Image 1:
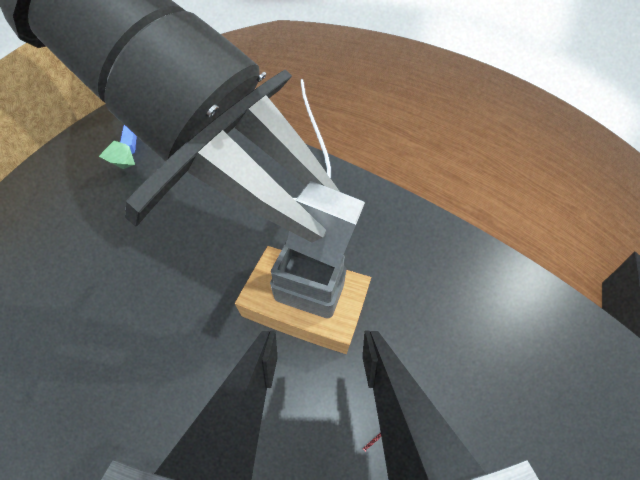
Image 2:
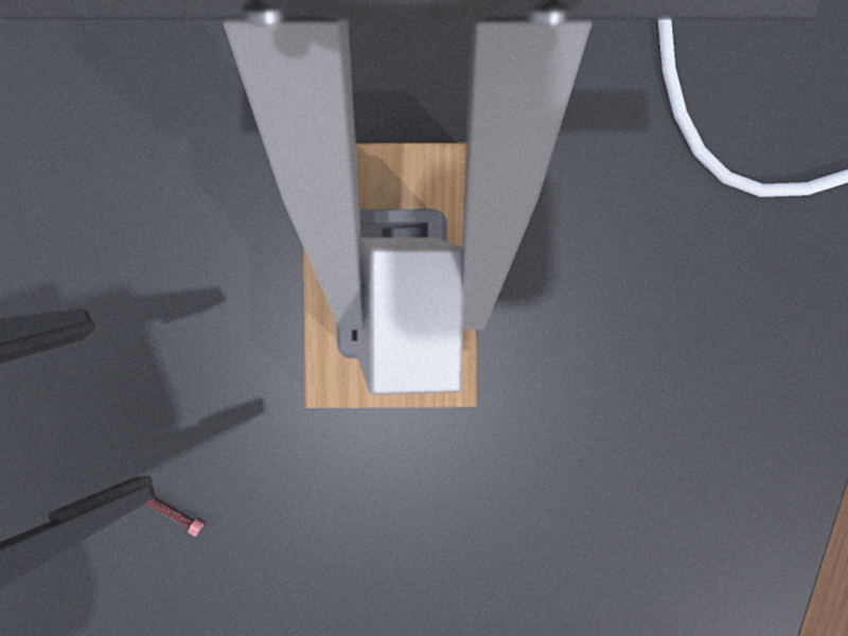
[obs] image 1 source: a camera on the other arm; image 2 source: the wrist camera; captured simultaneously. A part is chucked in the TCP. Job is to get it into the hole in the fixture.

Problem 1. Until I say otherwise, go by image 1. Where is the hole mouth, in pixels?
(308, 263)

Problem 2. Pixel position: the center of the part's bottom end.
(317, 247)

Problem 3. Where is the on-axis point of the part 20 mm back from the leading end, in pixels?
(326, 218)

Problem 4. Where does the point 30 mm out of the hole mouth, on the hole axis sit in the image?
(306, 227)

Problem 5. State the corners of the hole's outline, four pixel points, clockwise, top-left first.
(290, 243), (338, 257), (327, 285), (276, 269)

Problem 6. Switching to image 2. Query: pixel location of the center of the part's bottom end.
(396, 298)

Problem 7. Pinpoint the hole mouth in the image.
(389, 281)

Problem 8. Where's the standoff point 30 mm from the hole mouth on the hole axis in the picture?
(383, 275)

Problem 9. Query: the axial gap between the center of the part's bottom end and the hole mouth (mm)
14

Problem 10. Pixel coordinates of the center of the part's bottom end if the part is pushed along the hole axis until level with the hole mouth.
(398, 300)

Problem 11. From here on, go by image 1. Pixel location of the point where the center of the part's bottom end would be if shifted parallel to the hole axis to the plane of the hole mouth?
(317, 262)

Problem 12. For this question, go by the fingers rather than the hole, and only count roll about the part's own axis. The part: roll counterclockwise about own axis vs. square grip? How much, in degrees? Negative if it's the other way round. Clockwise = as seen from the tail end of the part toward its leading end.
-0.8

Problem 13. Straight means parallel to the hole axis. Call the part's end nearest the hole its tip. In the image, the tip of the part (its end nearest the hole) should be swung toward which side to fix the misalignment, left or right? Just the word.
right

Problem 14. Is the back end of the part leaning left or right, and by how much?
Right, 12.1°

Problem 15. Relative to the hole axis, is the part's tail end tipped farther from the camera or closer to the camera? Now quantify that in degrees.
5.3 degrees farther

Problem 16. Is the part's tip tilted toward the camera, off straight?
Yes.

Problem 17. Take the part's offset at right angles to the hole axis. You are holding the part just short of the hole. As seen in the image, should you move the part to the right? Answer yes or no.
No
